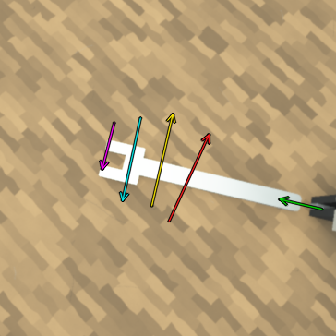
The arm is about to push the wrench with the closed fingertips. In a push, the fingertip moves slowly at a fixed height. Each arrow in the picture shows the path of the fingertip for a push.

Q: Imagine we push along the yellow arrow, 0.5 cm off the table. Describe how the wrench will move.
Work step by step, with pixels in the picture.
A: The push goes from (151, 205) to (172, 114).
In the picture, it goes mostly up.
The center of mass is at (191, 178).
The push's line passes left of the center of mass.
Pushing up, left of the center of mass, turns it clockwise.
Answer: It slides, and turns clockwise by about 40° (seen from above).
